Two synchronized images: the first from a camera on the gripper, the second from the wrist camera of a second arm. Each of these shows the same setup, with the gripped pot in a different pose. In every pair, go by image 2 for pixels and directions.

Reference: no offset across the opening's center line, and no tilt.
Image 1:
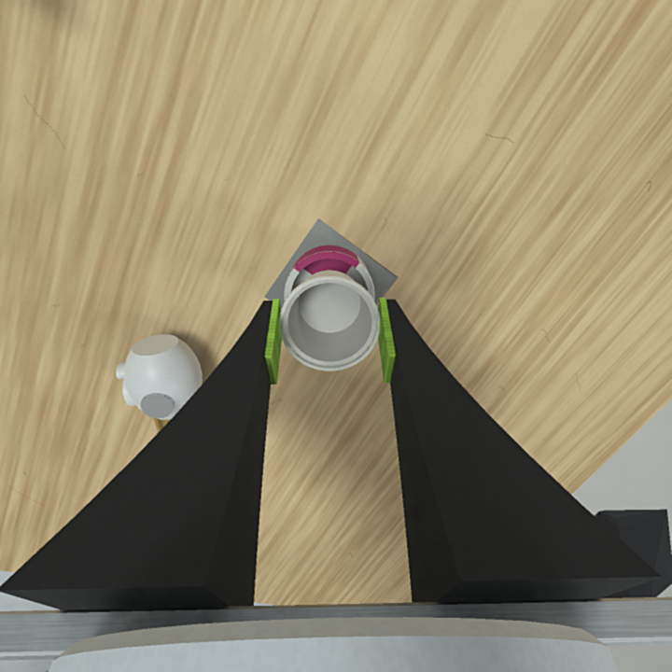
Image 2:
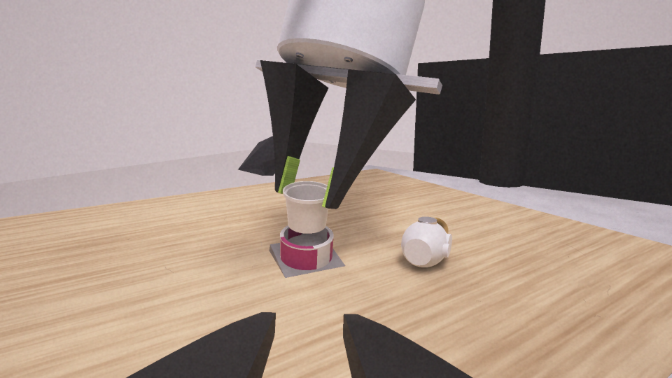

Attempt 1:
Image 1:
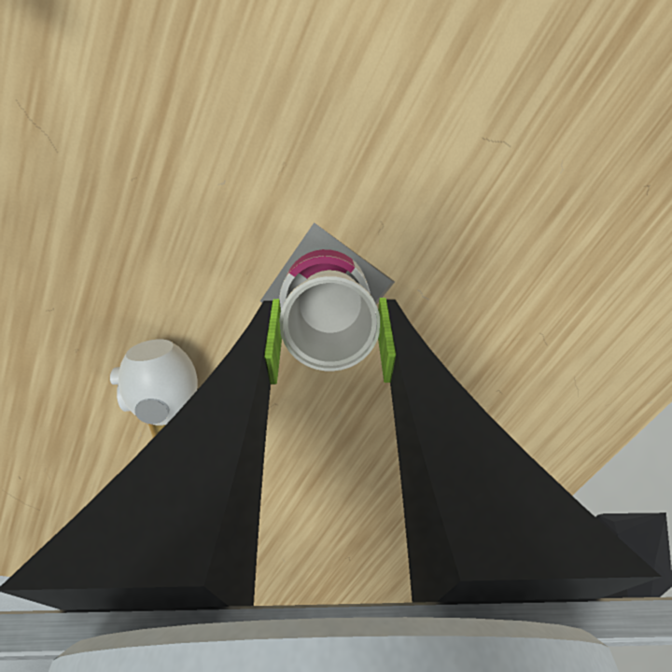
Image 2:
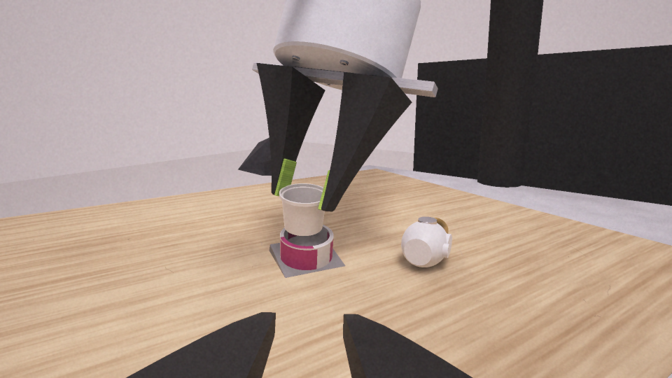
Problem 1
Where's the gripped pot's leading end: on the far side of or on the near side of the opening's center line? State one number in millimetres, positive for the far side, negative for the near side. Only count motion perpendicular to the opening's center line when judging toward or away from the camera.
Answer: -0.1
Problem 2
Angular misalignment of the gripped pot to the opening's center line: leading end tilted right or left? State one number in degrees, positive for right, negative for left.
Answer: 0
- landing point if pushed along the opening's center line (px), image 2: (303, 233)

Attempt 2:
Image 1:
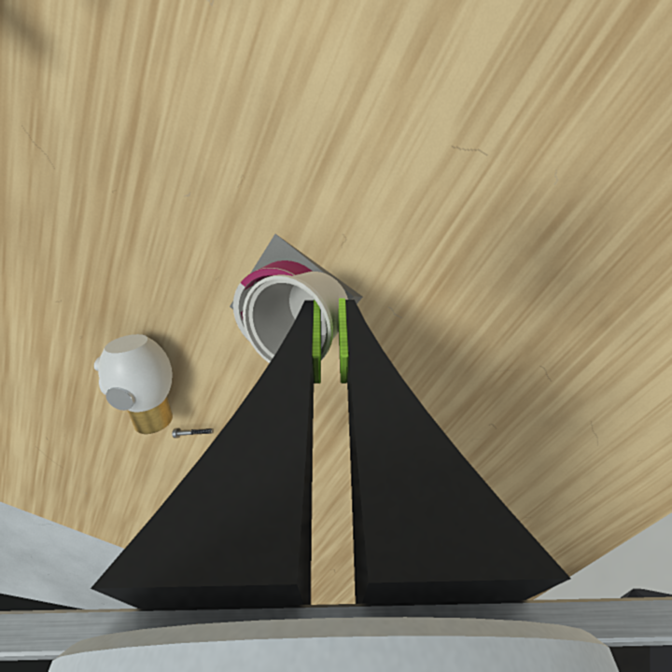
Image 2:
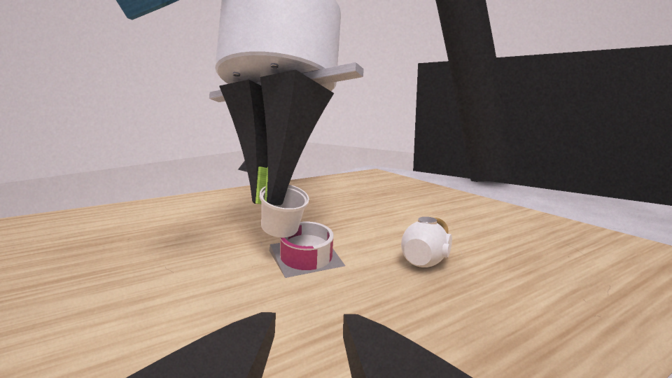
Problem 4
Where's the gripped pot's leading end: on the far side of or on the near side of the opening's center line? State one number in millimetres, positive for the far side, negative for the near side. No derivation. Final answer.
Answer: +6.7
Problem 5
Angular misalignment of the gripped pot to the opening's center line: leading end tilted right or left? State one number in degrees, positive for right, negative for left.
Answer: -8
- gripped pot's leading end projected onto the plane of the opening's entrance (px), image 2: (279, 229)
